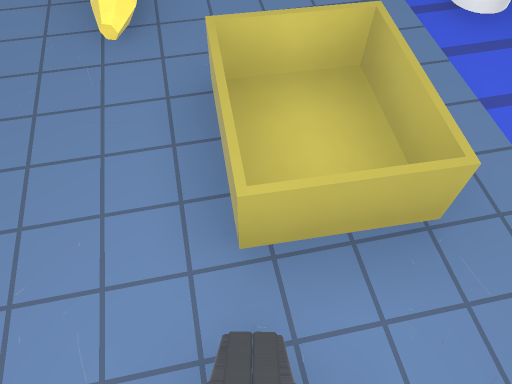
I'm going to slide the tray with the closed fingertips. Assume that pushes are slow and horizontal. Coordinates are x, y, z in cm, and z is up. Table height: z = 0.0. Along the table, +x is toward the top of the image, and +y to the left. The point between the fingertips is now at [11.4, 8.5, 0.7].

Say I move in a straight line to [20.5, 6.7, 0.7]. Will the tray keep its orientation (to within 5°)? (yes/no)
no

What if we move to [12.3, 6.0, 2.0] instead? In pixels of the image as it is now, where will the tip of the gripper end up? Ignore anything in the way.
[325, 306]

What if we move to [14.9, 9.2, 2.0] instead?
[236, 238]

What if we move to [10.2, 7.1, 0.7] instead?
[294, 382]
